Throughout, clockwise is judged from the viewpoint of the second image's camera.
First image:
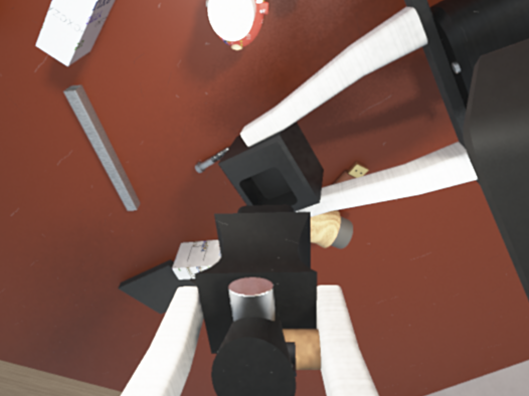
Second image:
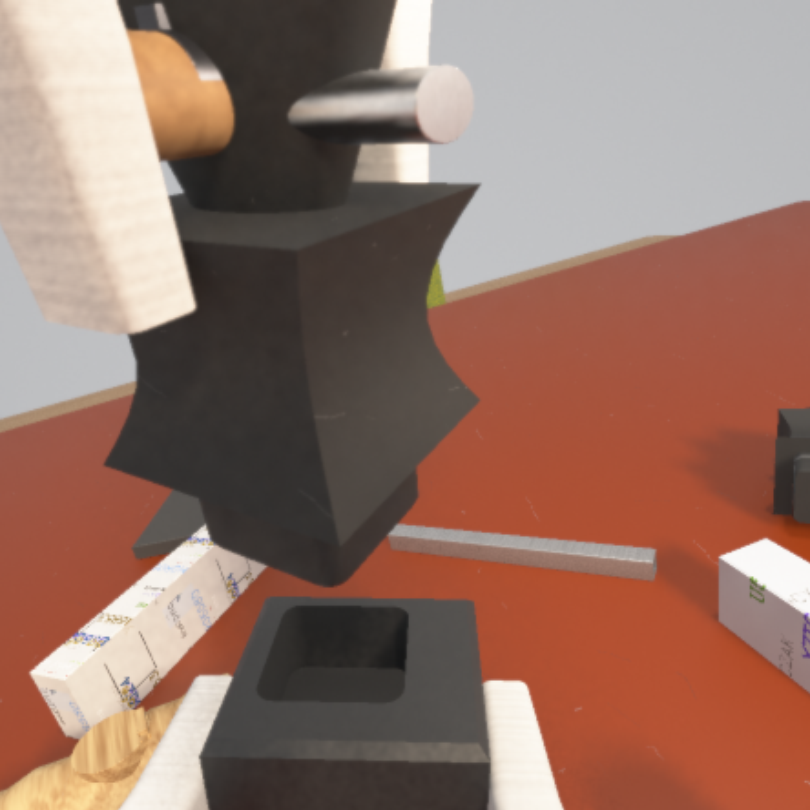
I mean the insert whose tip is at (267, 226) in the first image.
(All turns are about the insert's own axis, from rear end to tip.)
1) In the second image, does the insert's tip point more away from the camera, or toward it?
Away

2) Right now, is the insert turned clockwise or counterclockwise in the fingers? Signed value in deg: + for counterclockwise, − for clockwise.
0

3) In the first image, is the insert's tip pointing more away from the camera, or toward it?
Away

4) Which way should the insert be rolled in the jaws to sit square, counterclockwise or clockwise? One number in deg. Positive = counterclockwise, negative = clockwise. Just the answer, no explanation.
0
